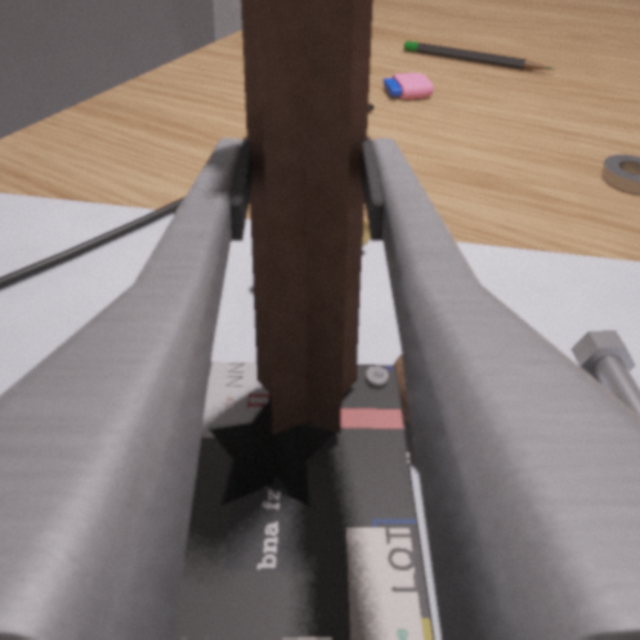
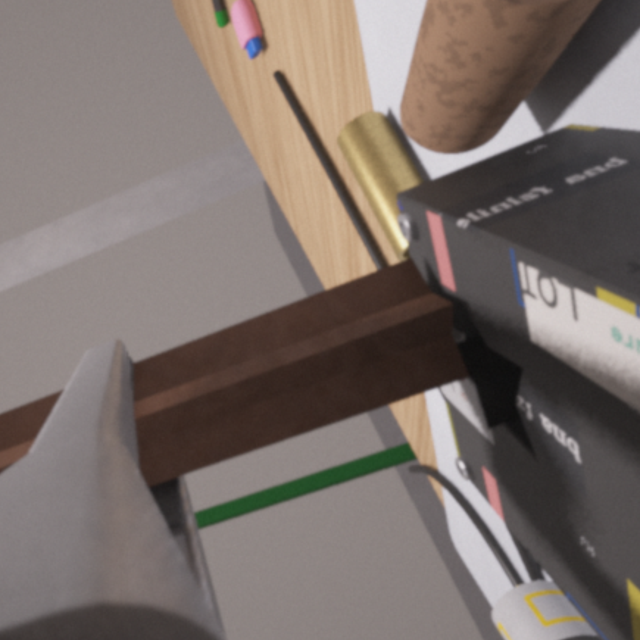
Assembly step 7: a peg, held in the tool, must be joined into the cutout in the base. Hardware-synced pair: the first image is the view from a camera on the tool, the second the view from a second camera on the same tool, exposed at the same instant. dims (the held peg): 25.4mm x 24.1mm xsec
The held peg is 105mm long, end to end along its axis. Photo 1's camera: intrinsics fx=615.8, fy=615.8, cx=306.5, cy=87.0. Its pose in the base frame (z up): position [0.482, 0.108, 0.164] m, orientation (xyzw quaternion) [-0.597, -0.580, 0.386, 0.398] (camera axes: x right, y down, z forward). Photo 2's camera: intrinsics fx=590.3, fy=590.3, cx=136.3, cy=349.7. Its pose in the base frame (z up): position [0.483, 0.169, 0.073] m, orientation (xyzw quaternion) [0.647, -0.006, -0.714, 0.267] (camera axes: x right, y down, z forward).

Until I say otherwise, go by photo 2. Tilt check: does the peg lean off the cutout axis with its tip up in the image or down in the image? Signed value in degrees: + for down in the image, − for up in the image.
0.0
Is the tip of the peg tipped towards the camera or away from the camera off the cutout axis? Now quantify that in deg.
0.0 degrees
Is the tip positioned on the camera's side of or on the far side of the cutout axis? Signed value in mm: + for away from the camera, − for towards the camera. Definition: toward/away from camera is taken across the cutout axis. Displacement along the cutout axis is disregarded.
6.4
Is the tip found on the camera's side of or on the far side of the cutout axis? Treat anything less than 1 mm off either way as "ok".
far side
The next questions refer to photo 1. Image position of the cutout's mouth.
(270, 448)
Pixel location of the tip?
(306, 394)
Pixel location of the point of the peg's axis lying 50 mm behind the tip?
(306, 224)
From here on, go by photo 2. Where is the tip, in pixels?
(434, 320)
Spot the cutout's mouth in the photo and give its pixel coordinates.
(487, 379)
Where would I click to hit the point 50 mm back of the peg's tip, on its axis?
(197, 406)
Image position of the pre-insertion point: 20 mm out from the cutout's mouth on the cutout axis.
(378, 416)
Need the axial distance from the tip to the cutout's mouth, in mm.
2.1 mm
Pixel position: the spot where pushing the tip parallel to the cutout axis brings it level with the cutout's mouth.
(445, 316)
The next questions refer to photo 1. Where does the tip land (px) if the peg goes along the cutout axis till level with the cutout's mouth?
(306, 400)
